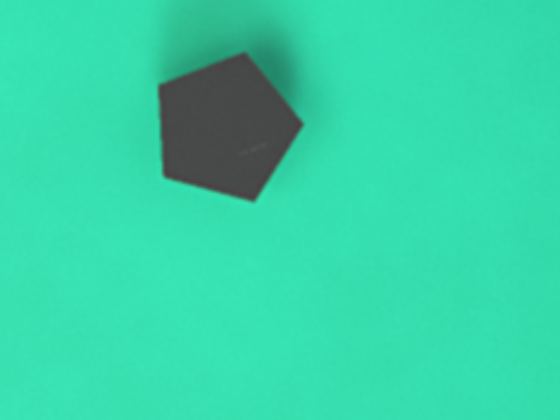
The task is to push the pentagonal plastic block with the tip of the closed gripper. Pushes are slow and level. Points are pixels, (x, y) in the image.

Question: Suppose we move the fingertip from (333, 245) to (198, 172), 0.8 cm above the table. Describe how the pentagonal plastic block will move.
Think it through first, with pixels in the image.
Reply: In the image, it goes mostly left.
The center of mass is at (223, 127).
The push's line passes below the center of mass.
Pushing left, below the center of mass, turns it clockwise.
Answer: It slides, and turns clockwise by about 60° (seen from above).
